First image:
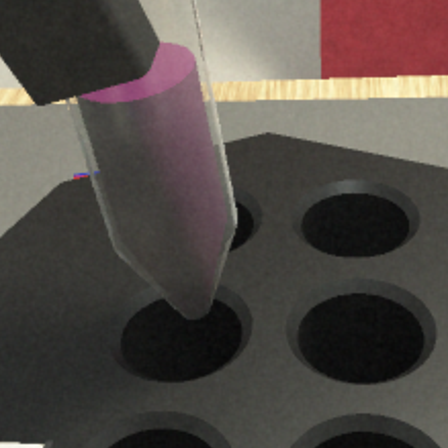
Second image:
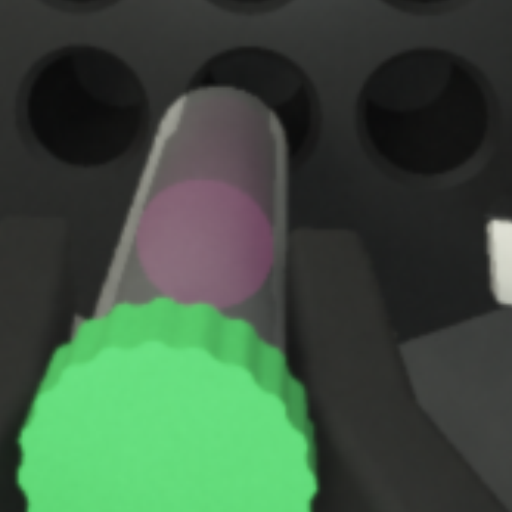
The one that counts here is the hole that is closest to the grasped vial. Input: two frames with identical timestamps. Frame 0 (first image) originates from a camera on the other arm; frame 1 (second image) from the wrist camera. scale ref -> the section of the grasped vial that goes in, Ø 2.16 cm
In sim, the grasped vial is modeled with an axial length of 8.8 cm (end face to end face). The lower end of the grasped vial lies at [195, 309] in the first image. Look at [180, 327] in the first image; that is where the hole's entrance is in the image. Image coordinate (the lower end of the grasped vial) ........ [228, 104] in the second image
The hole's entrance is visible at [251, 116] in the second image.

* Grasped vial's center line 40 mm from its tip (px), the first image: [147, 121]
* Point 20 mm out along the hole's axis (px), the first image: [165, 242]
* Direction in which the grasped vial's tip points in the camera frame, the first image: [0.16, 0.76, 0.63]
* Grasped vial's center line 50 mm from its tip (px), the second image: [203, 250]
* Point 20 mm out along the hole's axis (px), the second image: [246, 155]
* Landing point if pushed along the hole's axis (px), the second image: [229, 102]
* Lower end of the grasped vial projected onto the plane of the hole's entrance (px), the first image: [196, 312]
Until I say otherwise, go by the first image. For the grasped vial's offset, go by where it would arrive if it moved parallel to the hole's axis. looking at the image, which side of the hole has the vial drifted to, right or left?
right
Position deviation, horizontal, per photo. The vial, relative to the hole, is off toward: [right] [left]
Right
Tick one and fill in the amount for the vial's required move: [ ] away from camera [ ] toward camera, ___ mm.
Toward camera, 3 mm
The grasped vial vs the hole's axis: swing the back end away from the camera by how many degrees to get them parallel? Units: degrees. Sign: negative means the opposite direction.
-1
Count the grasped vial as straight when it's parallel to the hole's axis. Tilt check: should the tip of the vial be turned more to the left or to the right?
left
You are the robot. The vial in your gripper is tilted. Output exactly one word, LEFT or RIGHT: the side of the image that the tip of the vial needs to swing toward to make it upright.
LEFT
